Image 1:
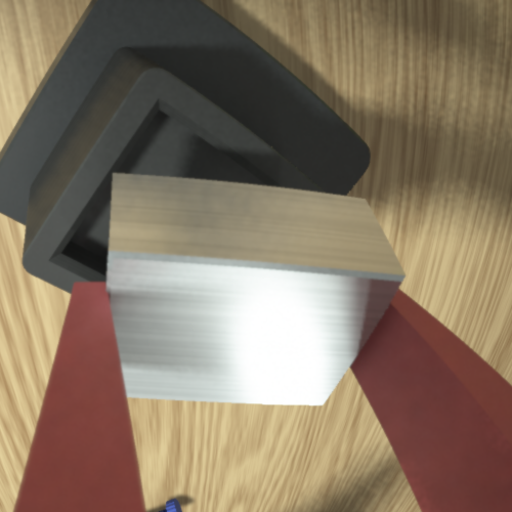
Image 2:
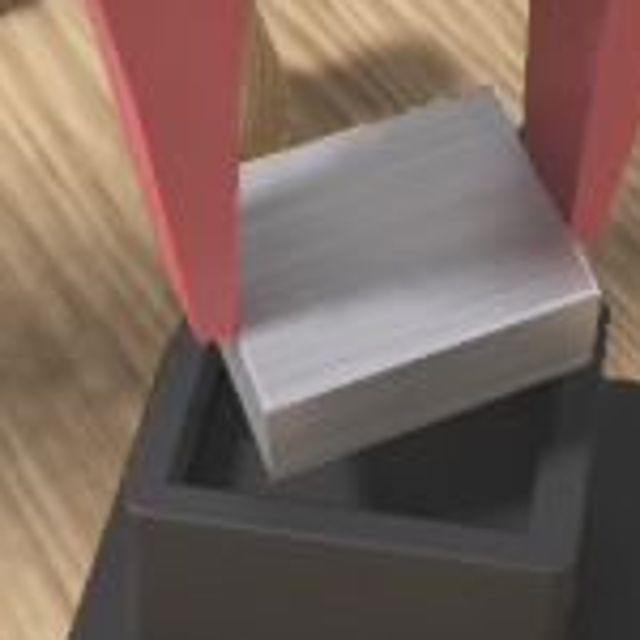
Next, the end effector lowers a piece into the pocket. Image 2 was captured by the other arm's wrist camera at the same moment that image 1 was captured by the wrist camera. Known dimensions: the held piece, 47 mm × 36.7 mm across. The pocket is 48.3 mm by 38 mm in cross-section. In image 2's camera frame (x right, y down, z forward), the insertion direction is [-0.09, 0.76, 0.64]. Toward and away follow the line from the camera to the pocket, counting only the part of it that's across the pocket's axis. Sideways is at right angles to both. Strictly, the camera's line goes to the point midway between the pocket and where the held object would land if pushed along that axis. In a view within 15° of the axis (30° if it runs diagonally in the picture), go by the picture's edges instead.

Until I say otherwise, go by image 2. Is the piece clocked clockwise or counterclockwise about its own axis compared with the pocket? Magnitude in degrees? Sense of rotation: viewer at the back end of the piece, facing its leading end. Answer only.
counterclockwise, 31°
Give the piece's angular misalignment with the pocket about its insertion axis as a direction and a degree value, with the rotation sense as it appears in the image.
anticlockwise 31 deg
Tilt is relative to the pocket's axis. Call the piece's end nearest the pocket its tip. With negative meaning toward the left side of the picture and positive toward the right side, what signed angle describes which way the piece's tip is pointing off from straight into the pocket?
+2°
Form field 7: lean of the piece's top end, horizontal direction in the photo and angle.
Left, 2°
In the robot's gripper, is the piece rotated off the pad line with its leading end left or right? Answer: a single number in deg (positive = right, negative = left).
7
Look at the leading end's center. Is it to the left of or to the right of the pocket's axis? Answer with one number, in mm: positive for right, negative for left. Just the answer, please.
0.6
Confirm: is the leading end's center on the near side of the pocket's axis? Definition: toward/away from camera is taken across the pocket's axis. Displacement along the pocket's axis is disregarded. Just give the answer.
no
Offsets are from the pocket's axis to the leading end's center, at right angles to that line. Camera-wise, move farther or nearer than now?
Nearer
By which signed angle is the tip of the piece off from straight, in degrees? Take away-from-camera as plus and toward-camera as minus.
+14°
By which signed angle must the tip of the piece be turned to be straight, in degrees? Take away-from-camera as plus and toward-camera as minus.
-14°
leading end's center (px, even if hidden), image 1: [227, 259]
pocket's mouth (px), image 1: [199, 242]
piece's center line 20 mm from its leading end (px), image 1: [241, 339]
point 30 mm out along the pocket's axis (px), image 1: [240, 325]
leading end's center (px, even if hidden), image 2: [387, 314]
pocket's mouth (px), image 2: [379, 395]
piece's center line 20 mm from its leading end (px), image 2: [386, 241]
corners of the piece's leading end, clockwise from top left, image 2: [192, 266], [487, 167], [584, 363], [276, 477]
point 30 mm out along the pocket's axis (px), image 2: [386, 248]
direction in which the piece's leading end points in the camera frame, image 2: [-0.07, 0.59, 0.81]
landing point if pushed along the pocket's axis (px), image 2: [384, 376]
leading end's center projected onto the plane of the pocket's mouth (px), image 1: [209, 229]
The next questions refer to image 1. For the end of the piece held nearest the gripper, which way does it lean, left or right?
left
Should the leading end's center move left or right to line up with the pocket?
left
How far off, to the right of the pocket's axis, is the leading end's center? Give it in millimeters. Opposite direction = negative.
3.4
